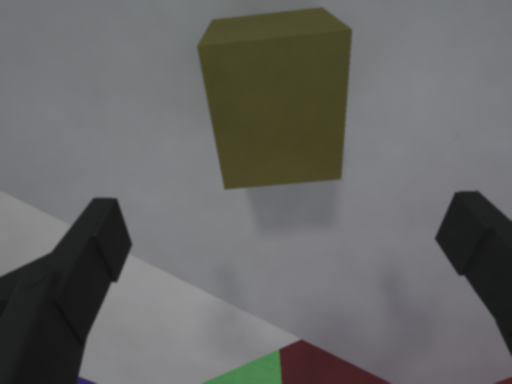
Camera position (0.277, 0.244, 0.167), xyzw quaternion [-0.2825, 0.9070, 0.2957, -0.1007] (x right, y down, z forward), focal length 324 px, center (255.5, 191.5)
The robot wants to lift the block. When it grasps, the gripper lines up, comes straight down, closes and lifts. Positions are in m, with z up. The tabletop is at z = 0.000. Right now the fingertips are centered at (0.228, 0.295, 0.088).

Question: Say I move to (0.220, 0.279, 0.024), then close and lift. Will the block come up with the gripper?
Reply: Yes.

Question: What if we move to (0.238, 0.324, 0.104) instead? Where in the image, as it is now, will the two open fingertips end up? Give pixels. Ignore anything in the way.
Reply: (45, 298) and (371, 292)

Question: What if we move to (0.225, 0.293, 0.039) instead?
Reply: (167, 148) and (399, 144)
